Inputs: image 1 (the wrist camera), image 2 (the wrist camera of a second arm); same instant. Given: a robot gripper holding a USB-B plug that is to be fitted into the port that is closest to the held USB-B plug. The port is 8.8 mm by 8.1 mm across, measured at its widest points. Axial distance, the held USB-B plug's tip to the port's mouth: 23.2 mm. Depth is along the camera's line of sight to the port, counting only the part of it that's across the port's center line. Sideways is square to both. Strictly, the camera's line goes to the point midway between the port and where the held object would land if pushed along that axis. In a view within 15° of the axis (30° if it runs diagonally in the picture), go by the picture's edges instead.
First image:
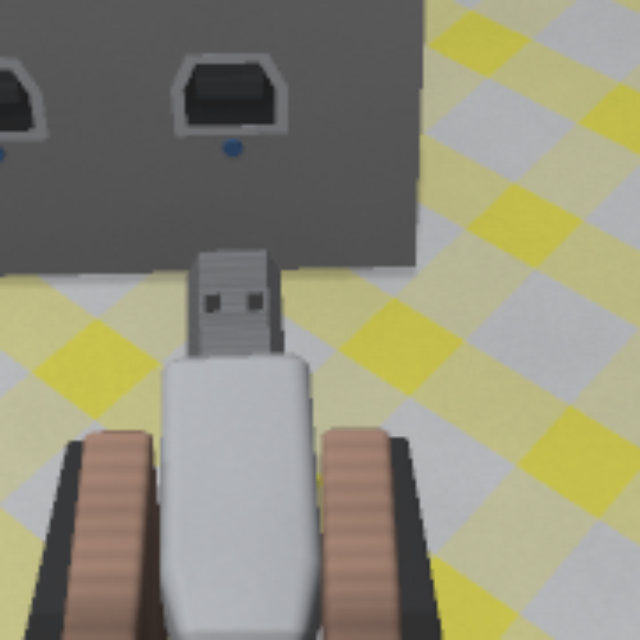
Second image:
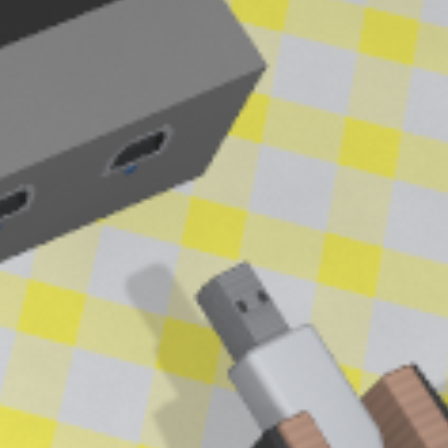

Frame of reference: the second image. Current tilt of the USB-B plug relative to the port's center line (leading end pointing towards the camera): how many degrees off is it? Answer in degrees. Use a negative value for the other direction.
4
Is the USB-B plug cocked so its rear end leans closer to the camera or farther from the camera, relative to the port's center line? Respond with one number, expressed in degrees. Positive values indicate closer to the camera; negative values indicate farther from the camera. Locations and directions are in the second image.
-4
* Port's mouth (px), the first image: (229, 94)
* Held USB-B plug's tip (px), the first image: (233, 275)
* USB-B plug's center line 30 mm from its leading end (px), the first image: (242, 598)
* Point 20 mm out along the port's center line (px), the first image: (226, 247)
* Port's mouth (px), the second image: (139, 149)
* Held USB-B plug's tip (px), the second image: (223, 276)
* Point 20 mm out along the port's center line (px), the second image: (208, 260)
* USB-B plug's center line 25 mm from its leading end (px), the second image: (316, 424)
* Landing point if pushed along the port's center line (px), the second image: (143, 148)
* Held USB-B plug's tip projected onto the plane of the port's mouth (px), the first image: (236, 96)
